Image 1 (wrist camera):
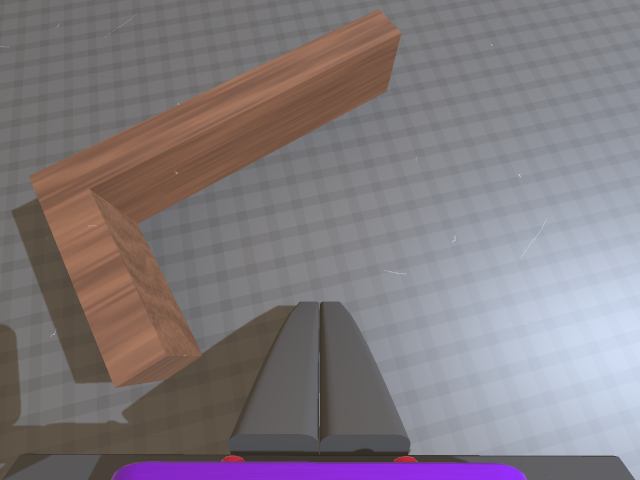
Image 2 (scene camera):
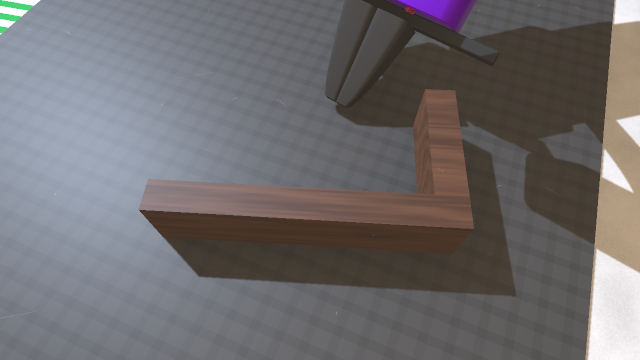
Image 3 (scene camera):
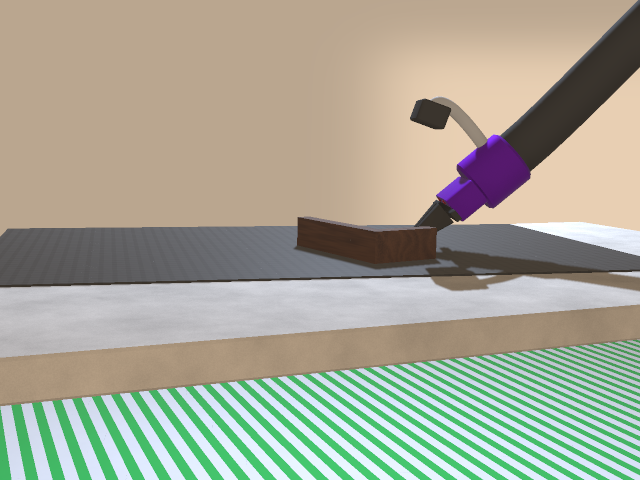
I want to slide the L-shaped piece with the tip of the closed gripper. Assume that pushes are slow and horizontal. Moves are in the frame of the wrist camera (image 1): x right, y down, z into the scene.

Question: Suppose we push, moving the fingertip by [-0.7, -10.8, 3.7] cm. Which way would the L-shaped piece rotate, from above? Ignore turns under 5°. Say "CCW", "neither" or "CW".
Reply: CCW
